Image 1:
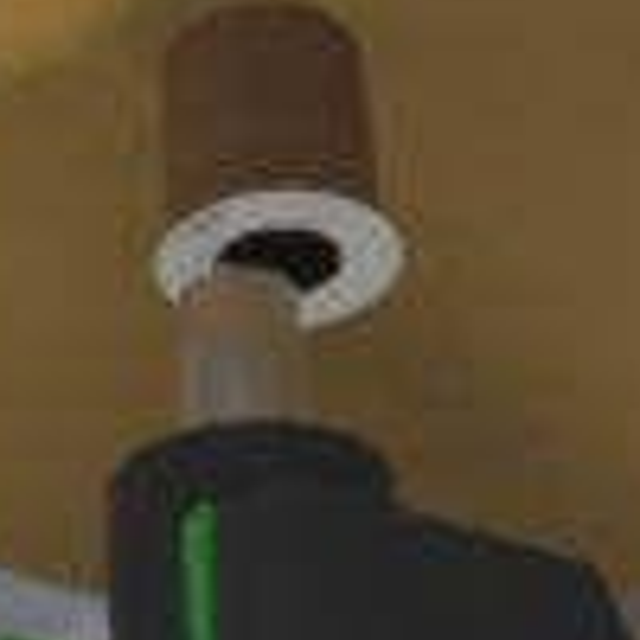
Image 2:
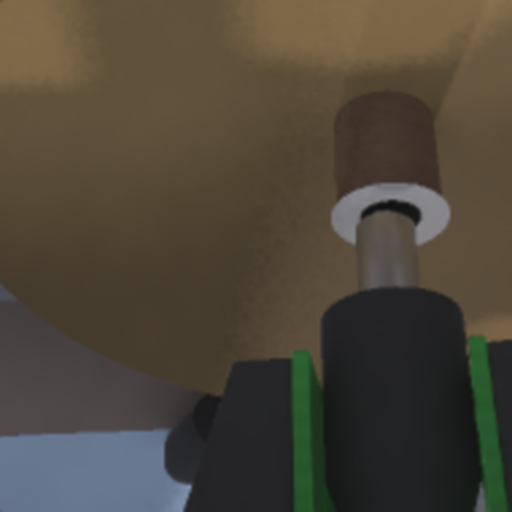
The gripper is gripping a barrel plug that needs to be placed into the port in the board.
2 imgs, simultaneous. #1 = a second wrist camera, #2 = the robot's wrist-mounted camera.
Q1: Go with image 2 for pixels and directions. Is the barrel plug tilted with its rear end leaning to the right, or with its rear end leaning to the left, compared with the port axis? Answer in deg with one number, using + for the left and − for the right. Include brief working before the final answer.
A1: Tip at (385, 222)
20 mm back along its center line: (399, 413)
If it were straight, that would be at (398, 414)
The difference has a component of 0.4 px to the right
At about 12.41 px/mm, that's 0.4 / 12.41 = 0.0 mm
Its rear end leans asin(0.0 / 20) = 0° that way
=> 0

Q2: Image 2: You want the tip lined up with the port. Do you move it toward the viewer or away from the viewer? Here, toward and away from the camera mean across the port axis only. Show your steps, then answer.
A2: Image 2: tip at (385, 222), port at (390, 217)
Image 1: tip at (237, 288), port at (279, 262)
Let g be the gap along the axis, d the offset away from image 2's camera, and s the offset to the right in image 2
s ≈ -0.6 mm
In image 2 it looks 0.5 mm out along the axis: 0.82 g + 0.58 d = 0.5
In image 1 it looks -2.0 mm across the axis (right is positive): 0.72 d + 0.69 s = -2.0
Solving: g = 2.2 mm, d = -2.2 mm
=> Away
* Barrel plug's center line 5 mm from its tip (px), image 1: (243, 378)
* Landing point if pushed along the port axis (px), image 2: (383, 204)
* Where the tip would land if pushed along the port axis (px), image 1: (234, 252)

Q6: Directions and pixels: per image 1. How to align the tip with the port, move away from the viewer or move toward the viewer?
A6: Away

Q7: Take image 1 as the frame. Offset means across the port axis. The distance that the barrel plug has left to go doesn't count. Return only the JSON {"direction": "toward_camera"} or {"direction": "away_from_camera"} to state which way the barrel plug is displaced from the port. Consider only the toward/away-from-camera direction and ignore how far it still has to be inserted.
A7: {"direction": "toward_camera"}
